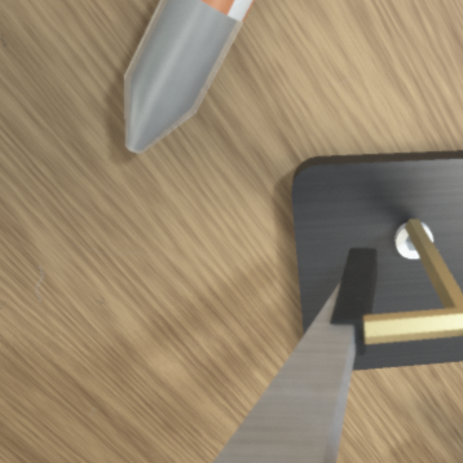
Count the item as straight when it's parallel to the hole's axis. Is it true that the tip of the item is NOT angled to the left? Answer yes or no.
no
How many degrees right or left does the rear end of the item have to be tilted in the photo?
3° left.
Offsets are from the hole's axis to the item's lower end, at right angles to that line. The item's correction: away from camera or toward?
Away from the camera.
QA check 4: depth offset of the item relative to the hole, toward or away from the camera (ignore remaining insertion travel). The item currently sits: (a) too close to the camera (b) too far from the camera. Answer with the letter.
a
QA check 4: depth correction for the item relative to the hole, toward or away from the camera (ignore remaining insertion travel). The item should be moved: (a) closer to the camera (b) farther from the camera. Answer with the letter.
b
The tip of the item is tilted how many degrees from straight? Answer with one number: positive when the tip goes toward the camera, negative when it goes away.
-2°
